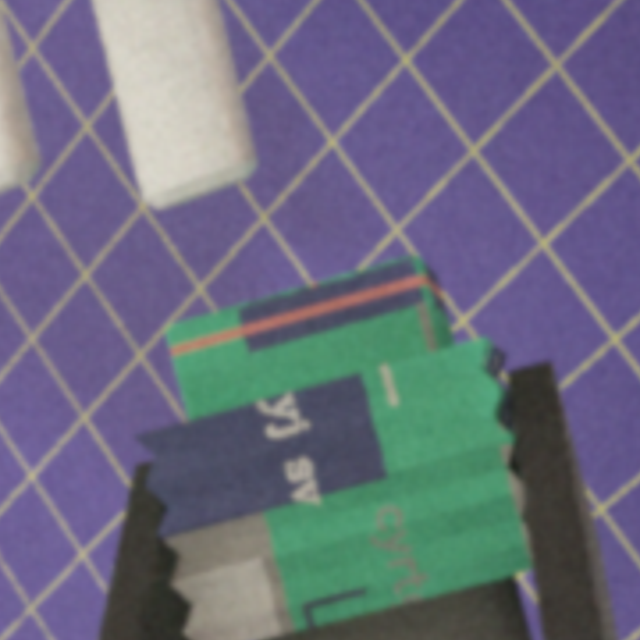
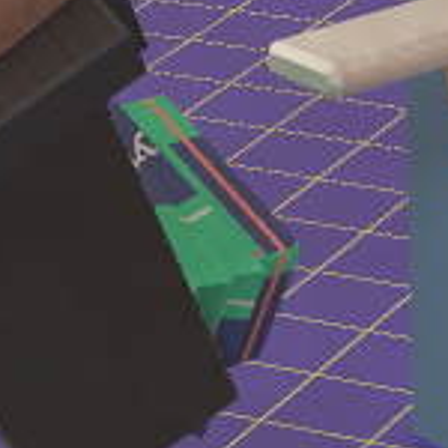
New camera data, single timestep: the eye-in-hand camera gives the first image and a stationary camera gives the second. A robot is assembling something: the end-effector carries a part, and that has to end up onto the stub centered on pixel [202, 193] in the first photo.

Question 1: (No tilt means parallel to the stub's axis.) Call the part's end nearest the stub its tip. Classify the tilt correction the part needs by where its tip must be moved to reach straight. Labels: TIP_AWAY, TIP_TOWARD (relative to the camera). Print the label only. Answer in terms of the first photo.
TIP_TOWARD

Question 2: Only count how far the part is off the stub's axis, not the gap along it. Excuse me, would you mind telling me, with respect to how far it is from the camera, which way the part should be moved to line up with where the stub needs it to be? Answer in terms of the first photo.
Nearer the camera

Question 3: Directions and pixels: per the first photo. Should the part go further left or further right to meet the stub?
left

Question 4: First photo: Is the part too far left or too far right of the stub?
right
